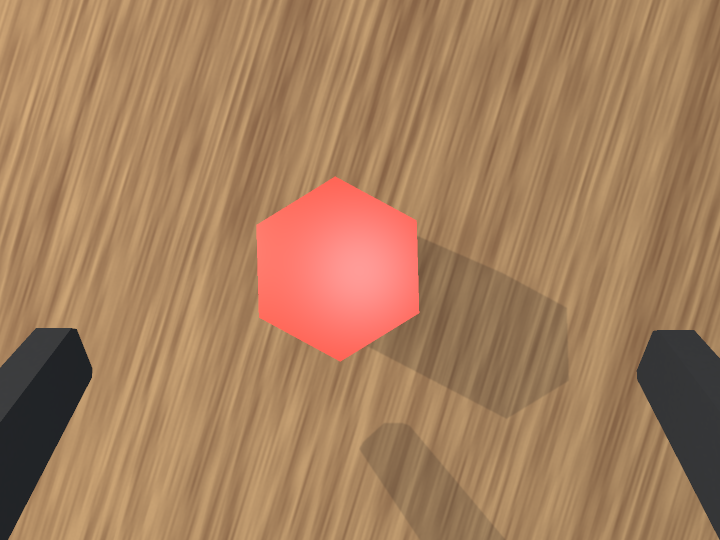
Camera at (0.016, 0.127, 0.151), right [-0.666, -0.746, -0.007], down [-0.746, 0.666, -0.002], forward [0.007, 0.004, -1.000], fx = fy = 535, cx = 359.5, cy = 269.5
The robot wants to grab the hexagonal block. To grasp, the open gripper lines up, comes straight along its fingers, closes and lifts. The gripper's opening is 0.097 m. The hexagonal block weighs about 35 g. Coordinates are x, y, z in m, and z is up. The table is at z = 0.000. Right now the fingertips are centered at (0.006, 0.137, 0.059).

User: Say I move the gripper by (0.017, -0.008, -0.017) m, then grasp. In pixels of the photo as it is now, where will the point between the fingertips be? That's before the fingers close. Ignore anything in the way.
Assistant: (336, 248)

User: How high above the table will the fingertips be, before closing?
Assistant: 0.042 m

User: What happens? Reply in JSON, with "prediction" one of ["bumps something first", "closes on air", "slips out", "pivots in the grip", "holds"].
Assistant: {"prediction": "holds"}

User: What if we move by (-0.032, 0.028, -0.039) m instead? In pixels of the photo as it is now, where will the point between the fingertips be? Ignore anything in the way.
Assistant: (365, 497)

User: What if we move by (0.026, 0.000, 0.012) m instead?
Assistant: (247, 232)

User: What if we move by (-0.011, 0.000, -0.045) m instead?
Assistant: (392, 356)

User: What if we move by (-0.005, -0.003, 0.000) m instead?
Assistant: (394, 359)

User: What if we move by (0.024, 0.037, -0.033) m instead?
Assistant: (179, 358)

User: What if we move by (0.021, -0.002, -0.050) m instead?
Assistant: (317, 257)
